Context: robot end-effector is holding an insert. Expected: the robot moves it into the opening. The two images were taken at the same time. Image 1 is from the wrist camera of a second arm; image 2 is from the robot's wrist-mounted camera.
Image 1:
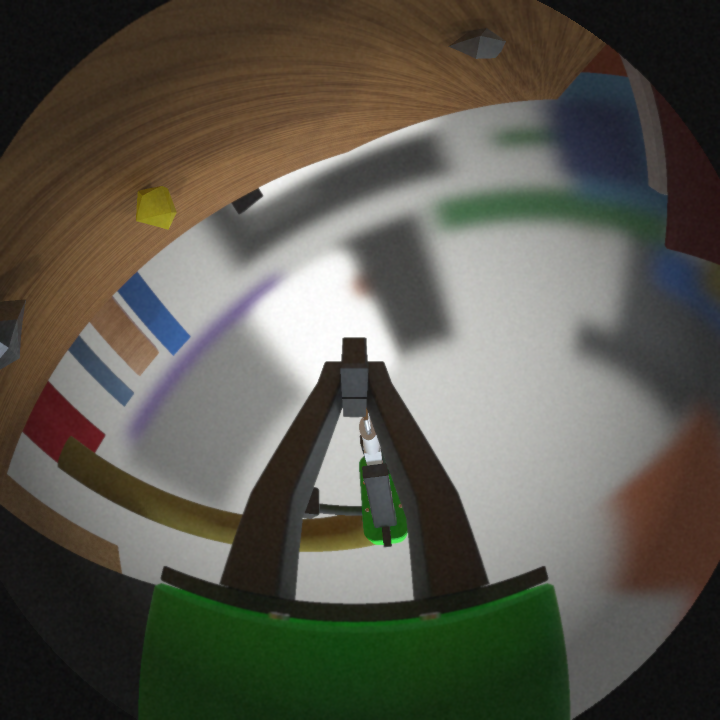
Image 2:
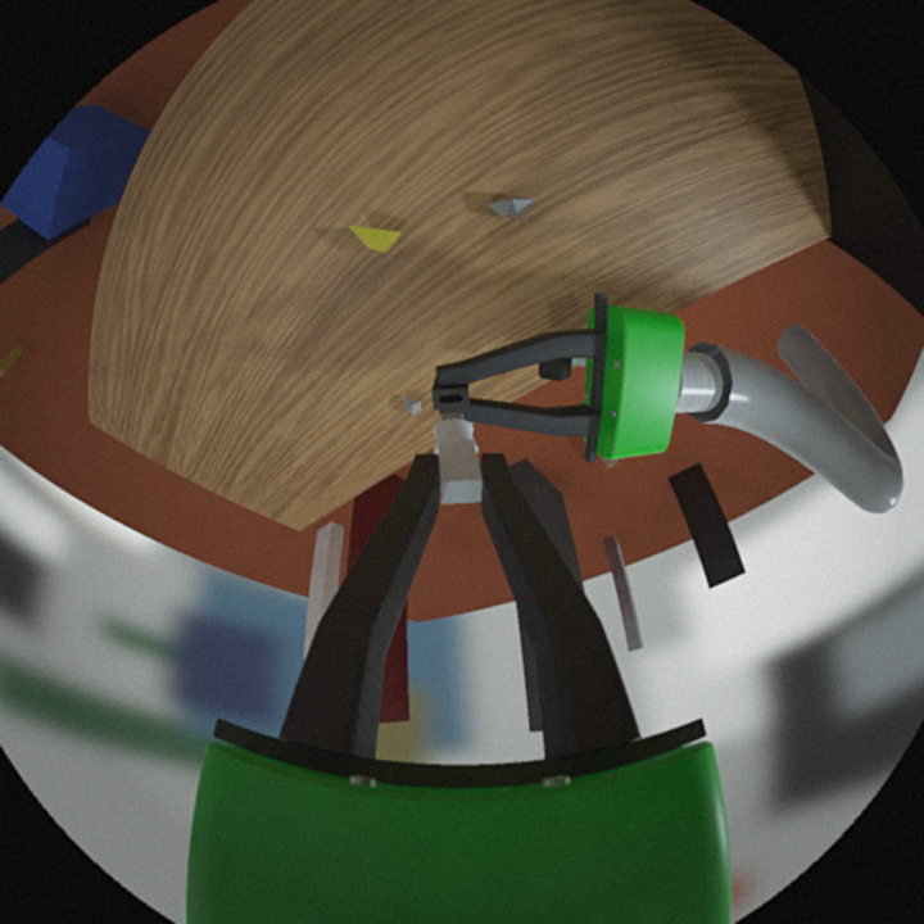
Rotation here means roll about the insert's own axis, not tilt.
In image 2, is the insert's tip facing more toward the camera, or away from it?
away
